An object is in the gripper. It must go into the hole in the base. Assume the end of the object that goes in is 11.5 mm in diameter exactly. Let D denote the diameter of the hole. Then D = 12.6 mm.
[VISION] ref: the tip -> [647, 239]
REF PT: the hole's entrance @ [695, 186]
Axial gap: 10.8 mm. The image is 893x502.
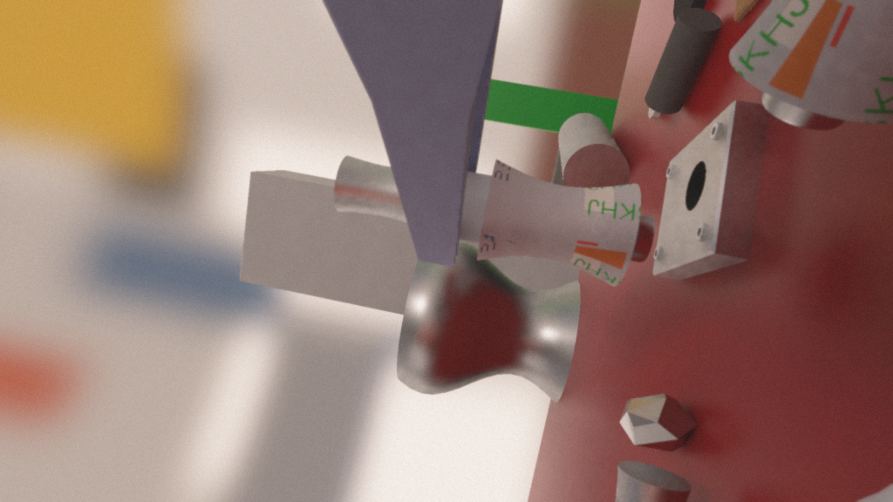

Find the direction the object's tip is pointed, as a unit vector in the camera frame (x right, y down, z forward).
[0.98, 0.19, -0.09]

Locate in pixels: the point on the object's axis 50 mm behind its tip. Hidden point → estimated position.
[443, 201]

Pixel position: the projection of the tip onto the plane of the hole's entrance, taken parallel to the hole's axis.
[692, 248]

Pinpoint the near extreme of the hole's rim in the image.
[704, 186]

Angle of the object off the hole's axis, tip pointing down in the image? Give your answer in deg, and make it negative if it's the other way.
0

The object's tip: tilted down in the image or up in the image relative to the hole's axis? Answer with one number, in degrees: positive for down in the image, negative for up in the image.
0

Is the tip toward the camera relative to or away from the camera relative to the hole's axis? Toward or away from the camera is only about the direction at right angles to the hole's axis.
Toward

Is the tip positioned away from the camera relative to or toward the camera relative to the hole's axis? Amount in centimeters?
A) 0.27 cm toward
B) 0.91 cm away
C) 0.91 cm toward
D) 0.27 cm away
C

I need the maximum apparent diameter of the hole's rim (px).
51 px

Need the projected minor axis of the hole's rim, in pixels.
16 px

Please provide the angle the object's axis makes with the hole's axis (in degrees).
0°
